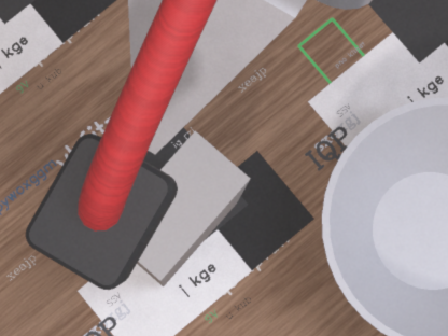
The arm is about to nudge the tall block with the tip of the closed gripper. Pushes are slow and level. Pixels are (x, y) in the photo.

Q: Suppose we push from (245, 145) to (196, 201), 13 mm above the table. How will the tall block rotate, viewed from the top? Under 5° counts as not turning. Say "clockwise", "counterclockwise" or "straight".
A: straight
